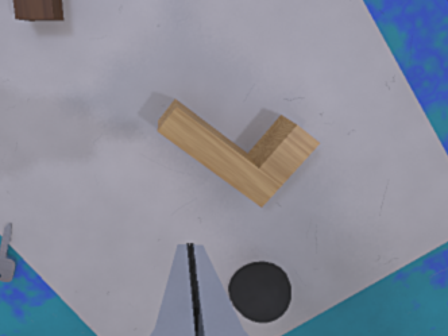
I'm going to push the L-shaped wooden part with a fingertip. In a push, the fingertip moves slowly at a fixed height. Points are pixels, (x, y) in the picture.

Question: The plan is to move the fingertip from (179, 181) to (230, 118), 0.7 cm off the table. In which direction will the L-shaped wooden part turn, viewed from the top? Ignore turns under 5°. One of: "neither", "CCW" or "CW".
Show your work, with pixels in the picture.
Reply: In the picture, it goes mostly up.
The center of mass is at (236, 150). Projected to the push's height, it's at (233, 147).
The push's line passes left of the center of mass.
Pushing up, left of the center of mass, turns it clockwise.
Answer: CW
